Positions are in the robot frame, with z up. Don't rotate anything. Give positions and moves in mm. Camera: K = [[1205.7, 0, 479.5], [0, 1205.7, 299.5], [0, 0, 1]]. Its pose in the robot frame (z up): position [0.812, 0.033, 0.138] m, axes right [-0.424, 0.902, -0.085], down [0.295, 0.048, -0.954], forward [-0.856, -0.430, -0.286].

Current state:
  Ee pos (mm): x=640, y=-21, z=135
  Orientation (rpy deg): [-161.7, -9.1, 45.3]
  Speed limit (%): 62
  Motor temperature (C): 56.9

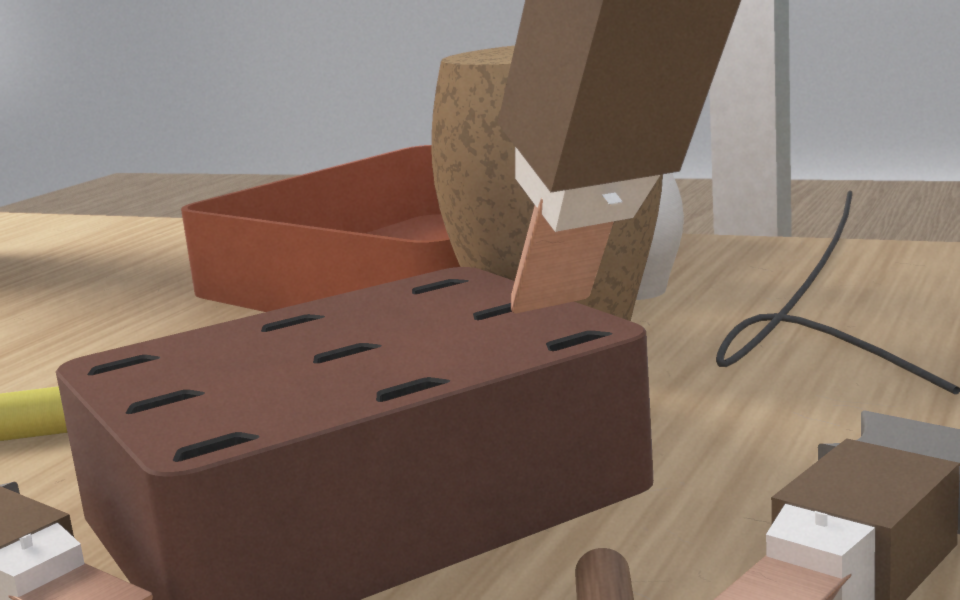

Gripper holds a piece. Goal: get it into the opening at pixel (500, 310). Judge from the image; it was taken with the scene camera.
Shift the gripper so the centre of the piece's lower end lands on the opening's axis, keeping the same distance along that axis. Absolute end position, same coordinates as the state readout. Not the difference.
x=562, y=-68, z=135
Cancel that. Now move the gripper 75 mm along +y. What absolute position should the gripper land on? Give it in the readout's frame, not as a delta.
x=640, y=54, z=135
